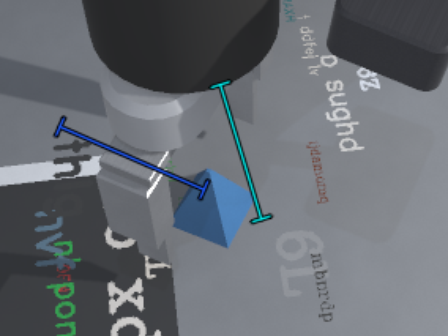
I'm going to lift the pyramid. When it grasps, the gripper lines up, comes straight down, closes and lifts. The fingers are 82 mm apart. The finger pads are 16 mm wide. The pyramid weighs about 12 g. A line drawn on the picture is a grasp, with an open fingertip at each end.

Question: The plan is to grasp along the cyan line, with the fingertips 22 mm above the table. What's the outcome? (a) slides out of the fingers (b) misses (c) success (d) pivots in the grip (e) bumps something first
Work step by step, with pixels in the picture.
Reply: Open fingertips: [220, 84] and [261, 219]
Way in: clear.
Between the pads: nothing. They close 2 mm to the side of it.
Answer: b
